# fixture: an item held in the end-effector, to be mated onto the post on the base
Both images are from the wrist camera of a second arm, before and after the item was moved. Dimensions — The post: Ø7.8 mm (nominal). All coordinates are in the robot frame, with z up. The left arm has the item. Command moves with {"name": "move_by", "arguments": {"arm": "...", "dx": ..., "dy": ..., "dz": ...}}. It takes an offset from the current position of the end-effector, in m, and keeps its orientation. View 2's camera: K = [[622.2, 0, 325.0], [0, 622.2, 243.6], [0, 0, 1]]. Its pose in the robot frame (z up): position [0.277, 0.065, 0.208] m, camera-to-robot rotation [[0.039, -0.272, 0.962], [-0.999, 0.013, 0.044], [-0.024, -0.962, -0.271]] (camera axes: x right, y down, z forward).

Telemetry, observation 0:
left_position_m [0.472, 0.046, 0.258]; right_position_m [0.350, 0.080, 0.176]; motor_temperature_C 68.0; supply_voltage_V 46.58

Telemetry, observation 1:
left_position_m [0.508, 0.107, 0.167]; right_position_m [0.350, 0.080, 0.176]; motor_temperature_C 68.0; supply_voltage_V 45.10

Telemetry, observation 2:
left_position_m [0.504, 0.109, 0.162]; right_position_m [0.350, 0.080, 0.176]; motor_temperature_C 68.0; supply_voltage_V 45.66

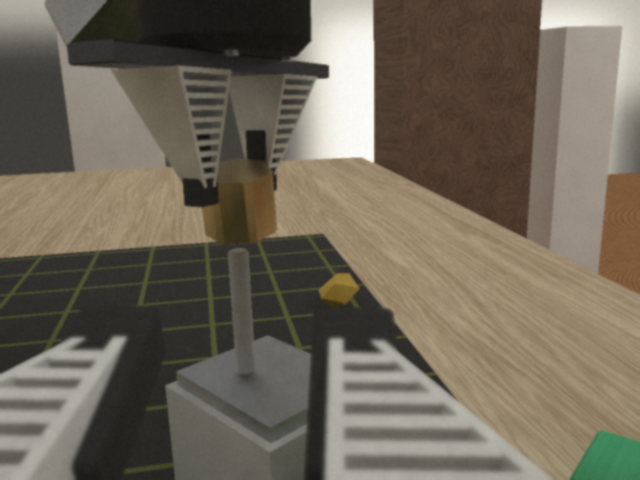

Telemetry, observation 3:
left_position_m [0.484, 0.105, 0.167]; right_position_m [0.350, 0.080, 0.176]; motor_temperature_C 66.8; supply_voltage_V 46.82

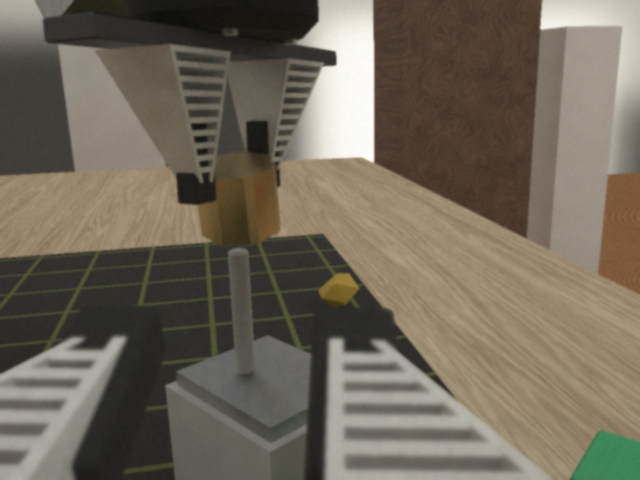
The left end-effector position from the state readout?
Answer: [0.484, 0.105, 0.167]
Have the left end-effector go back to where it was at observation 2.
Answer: {"name": "move_by", "arguments": {"arm": "left", "dx": 0.020, "dy": 0.004, "dz": -0.005}}
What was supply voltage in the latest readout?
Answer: 46.82 V
